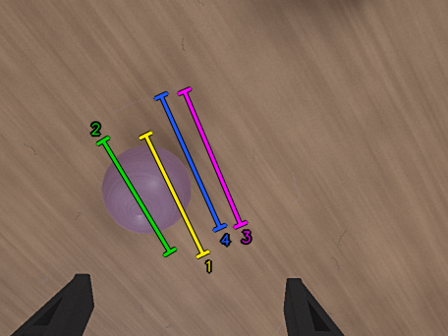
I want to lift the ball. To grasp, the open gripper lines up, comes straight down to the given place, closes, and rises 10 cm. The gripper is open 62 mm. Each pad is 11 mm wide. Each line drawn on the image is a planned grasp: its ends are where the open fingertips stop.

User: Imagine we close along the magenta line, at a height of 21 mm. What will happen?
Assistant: The fingers miss it, and close on air.
